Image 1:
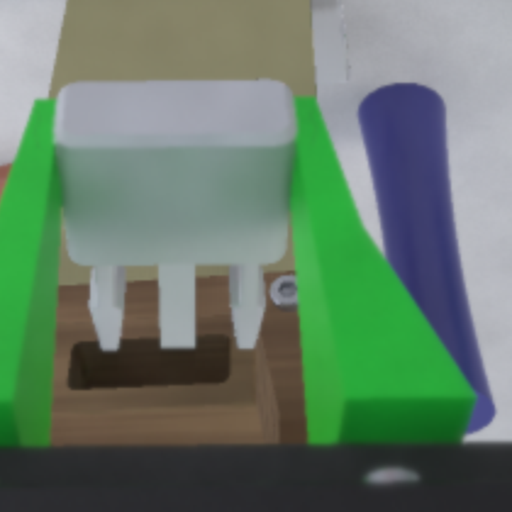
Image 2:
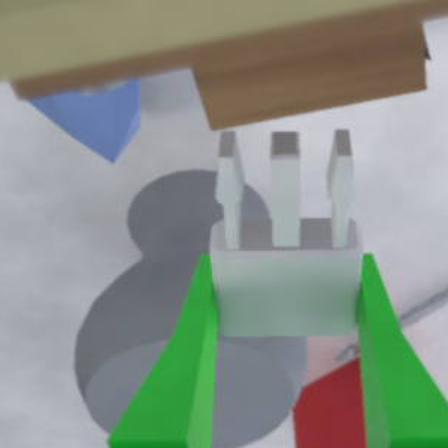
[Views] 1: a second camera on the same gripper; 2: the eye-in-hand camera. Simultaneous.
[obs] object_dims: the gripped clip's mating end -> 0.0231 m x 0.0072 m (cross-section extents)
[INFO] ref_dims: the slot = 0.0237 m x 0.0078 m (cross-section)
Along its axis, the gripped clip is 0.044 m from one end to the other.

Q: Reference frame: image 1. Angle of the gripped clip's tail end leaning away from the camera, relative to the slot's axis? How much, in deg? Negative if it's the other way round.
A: -4

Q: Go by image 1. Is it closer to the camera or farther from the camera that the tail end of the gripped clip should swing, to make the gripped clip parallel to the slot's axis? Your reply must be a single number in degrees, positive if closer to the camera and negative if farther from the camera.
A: -4

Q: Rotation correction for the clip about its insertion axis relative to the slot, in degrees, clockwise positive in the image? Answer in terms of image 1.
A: +3

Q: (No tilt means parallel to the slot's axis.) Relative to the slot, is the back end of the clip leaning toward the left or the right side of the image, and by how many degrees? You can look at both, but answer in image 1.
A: Toward the right side, 9 degrees

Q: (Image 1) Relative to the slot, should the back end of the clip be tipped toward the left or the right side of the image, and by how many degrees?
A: Toward the left side, 9 degrees

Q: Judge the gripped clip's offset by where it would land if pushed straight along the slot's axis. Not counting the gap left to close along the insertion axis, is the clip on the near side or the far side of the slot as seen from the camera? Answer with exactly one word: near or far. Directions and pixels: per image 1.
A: near

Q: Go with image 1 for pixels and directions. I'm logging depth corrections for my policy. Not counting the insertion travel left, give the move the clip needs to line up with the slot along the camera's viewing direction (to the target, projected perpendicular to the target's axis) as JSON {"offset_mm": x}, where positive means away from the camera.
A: {"offset_mm": 2.6}

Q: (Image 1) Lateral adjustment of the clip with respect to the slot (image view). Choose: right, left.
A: Left

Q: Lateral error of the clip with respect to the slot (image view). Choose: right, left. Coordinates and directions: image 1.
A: Right
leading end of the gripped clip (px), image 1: [177, 326]
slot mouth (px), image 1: [148, 361]
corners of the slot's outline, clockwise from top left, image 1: [72, 341], [230, 333], [229, 382], [65, 390]
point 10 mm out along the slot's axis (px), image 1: [134, 322]
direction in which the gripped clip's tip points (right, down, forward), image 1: [0.01, 0.77, 0.64]
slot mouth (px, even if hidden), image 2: [312, 84]
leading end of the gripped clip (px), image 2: [285, 142]
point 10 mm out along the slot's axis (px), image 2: [322, 137]
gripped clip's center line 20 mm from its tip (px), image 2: [286, 233]
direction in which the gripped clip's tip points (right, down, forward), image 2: [-0.01, -0.77, -0.64]
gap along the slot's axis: 9.3 mm
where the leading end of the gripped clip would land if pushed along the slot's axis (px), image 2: [273, 94]
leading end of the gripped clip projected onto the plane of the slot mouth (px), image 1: [189, 363]

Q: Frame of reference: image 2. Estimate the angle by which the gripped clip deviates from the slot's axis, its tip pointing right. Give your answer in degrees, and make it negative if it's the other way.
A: 10

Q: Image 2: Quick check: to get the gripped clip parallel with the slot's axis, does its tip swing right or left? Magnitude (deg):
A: 10° left

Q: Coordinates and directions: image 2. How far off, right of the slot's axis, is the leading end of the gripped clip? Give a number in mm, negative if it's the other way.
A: -6.0

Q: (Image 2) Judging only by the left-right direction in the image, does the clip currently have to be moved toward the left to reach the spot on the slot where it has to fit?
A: No
